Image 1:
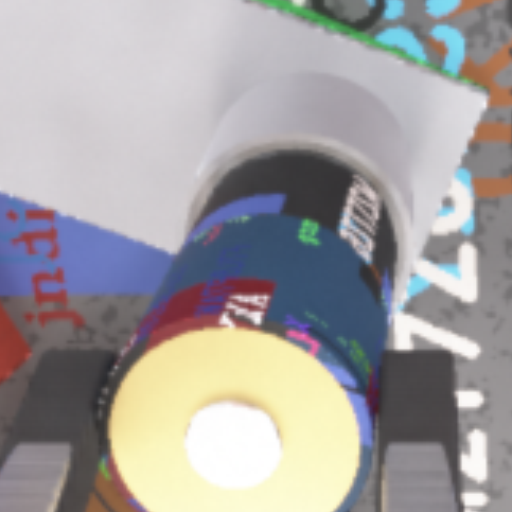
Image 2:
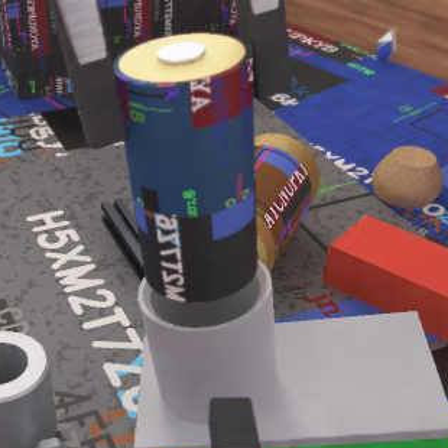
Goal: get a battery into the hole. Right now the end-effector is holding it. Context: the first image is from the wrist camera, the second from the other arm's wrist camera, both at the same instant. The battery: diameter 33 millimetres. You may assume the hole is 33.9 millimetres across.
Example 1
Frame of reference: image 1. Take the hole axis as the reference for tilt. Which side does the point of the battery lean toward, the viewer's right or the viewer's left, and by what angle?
The viewer's right, 3°
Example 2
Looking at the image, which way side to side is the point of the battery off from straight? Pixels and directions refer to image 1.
Right
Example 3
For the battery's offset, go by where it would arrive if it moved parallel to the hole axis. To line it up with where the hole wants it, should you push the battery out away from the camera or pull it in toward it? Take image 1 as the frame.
Push out
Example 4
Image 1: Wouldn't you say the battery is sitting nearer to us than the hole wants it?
Yes
